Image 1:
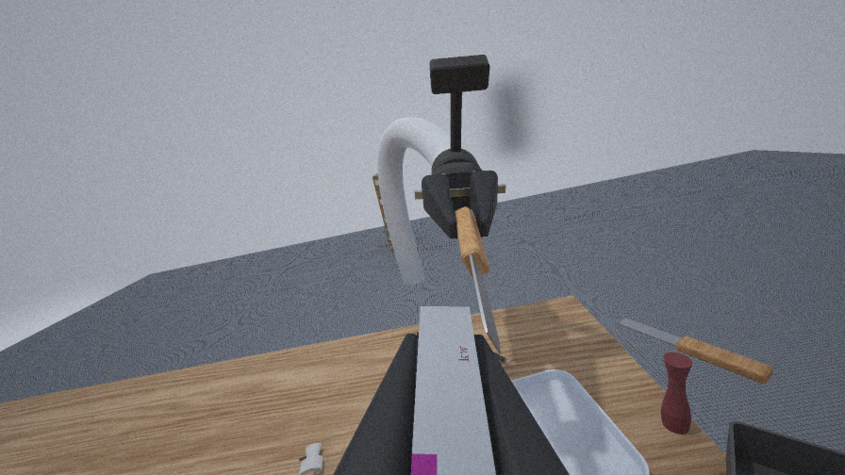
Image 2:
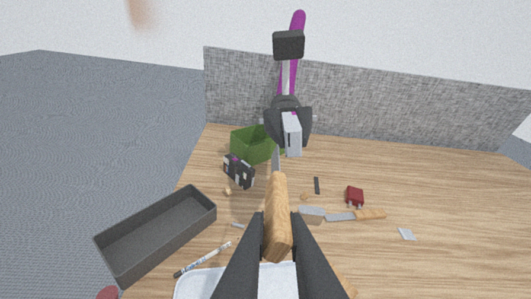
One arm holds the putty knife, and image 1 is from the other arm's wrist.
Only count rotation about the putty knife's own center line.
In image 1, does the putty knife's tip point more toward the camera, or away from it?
toward

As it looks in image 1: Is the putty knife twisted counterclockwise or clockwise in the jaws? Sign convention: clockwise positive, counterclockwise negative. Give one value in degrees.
-24

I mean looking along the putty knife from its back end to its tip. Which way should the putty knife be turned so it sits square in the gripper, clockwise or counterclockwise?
counterclockwise

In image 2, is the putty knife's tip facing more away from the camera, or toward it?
away
